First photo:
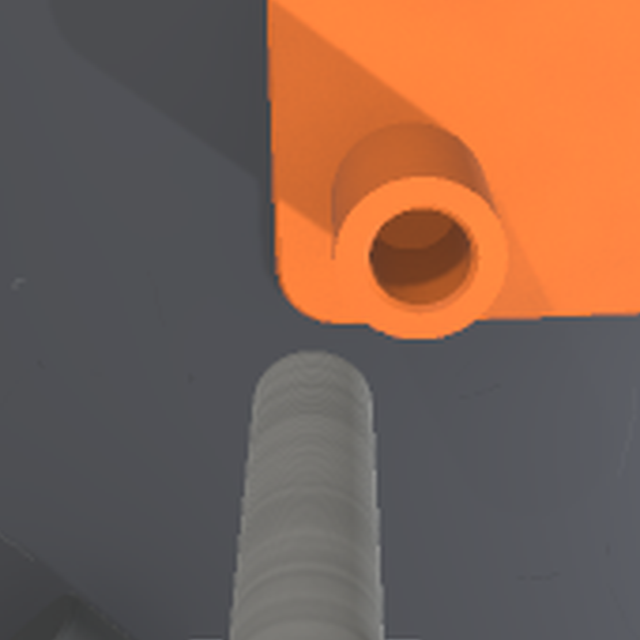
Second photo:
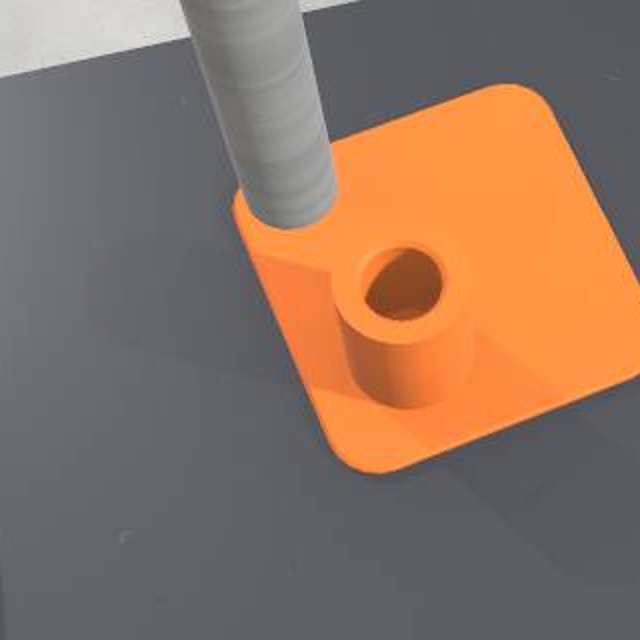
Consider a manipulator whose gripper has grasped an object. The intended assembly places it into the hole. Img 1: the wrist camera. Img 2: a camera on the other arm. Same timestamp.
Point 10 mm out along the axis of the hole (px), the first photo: [425, 283]
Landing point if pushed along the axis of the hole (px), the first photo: [311, 277]
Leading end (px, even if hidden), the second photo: [292, 194]
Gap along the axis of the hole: 44.3 mm
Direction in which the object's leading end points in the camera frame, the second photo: [0.00, 0.31, 0.95]
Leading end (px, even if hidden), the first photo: [313, 398]
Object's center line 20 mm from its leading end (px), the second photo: [272, 122]
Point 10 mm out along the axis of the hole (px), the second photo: [397, 254]
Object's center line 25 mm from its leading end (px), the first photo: [310, 488]
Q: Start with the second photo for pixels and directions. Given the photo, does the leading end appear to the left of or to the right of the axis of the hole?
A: Left
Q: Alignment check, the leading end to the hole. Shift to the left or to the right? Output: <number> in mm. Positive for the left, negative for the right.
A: -16.1
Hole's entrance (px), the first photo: [421, 259]
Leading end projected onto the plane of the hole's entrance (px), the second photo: [323, 321]
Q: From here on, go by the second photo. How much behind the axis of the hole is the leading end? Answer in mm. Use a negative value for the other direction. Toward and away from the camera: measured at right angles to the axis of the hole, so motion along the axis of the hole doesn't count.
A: -5.9
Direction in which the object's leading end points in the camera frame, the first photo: [0.02, -0.28, 0.96]
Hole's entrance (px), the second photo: [401, 280]
